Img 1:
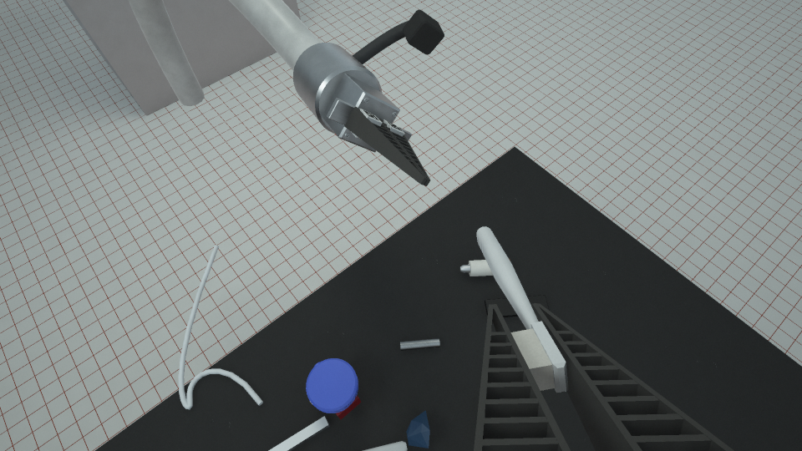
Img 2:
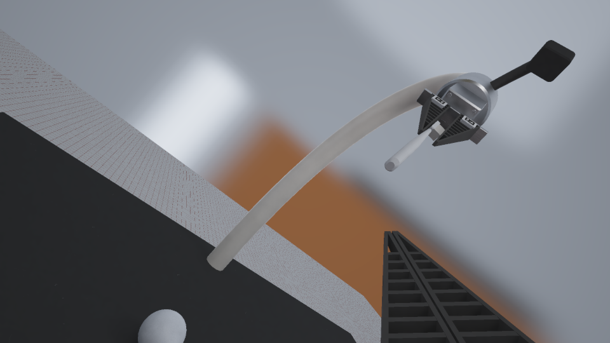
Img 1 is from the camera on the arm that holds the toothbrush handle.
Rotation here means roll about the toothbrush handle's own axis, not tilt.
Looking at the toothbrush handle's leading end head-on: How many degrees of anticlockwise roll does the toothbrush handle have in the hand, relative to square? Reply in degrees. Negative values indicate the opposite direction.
-11

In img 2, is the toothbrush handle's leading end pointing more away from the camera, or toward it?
toward

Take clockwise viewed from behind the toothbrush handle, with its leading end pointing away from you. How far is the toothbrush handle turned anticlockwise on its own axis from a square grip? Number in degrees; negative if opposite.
11

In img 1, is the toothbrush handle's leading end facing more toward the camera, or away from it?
away

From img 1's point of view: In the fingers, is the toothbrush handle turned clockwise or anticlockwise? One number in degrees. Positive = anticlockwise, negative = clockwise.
11

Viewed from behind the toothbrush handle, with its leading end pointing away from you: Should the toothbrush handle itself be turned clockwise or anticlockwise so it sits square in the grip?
clockwise
